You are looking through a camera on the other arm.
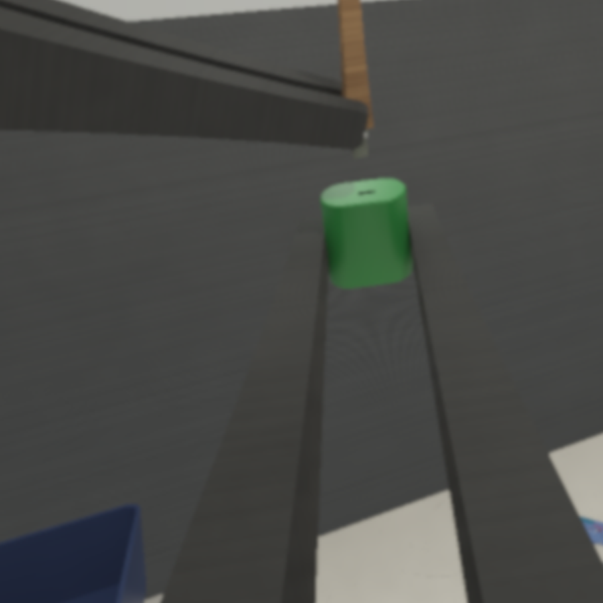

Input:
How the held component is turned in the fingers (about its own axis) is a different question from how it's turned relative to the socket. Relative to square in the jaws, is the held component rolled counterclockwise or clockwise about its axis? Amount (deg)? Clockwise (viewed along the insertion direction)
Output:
Can't tell exactly from this view: somewhere between 4° counterclockwise and 62° counterclockwise. A closer look or another angle would help.
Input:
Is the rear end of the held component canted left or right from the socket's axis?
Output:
right
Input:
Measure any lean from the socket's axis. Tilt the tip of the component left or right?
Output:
Right
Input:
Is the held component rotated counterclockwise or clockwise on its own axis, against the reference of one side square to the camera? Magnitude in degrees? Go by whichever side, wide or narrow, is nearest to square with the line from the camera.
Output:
Unclear from this view: probably between 11° clockwise and 47° counterclockwise. I'd look again from closer, or from another side.
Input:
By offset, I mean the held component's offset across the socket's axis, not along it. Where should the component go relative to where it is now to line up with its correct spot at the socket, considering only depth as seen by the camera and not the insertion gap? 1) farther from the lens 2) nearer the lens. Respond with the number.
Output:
2
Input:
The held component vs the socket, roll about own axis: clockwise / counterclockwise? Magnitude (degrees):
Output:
Hard to tell from this view: probably between 11° clockwise and 47° counterclockwise. I'd look again from closer, or from another side.
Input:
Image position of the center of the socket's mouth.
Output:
x=366, y=192
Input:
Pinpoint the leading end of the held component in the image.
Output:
x=360, y=157
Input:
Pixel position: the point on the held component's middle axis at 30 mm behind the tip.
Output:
x=351, y=35
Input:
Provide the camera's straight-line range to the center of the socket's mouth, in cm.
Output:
14.4 cm
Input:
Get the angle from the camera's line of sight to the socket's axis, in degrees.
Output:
61°
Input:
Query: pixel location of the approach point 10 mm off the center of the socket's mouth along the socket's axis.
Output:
x=362, y=152
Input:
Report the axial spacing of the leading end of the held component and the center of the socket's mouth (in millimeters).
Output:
6.4 mm
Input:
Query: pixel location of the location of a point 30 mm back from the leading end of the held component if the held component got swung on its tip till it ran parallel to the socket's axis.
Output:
x=347, y=35
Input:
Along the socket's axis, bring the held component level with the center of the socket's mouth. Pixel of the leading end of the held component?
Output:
x=363, y=181
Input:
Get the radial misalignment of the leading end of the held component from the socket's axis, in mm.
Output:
5.5 mm
